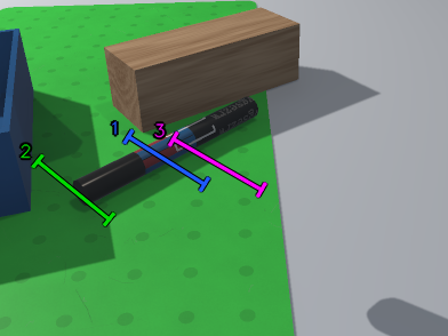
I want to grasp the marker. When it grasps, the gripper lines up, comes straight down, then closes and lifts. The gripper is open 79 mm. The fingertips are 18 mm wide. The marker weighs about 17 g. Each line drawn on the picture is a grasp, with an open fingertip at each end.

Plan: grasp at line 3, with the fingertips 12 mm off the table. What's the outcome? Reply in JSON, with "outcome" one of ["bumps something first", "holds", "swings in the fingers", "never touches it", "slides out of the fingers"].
{"outcome": "bumps something first"}
